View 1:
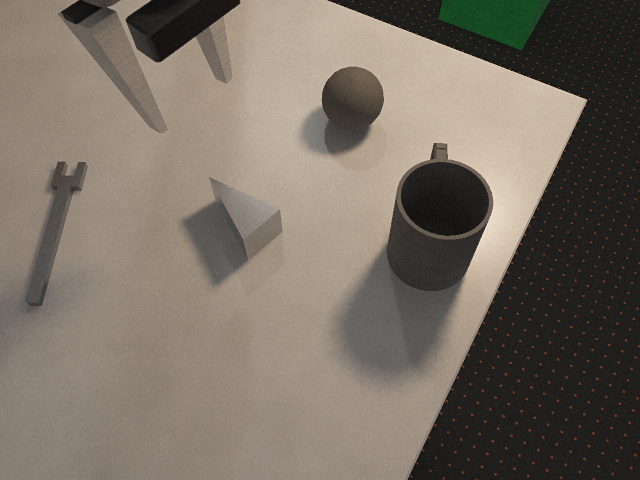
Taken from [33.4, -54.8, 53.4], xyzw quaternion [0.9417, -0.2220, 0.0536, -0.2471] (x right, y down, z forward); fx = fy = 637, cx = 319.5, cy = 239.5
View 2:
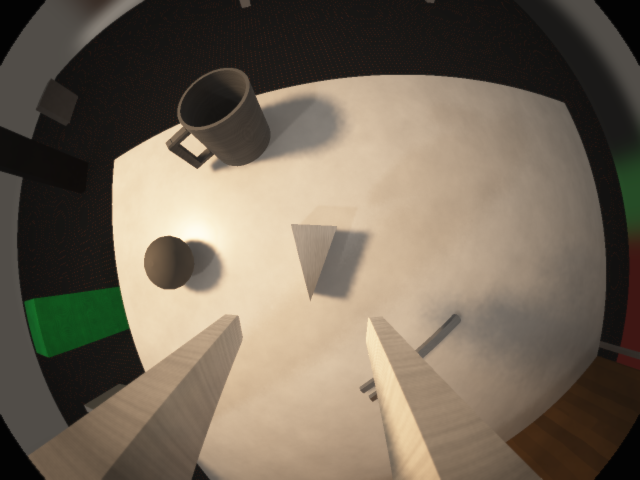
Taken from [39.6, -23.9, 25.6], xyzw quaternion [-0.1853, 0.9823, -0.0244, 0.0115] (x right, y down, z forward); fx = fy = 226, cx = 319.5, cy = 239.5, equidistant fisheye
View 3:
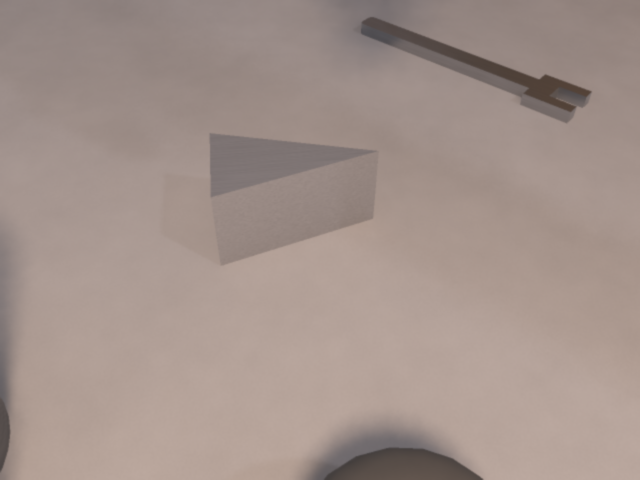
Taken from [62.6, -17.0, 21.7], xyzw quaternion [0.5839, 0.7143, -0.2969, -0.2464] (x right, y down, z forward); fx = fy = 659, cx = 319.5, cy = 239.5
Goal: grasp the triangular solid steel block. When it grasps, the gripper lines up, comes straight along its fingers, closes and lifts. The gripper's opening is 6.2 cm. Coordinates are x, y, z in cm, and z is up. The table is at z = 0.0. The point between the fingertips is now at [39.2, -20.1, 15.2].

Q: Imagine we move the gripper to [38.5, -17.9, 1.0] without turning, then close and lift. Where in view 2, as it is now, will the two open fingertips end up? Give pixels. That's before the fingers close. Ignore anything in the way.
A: [285, 305] and [341, 305]

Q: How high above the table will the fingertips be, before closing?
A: 1.0 cm

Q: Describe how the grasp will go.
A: The fingers miss it, and close on air.
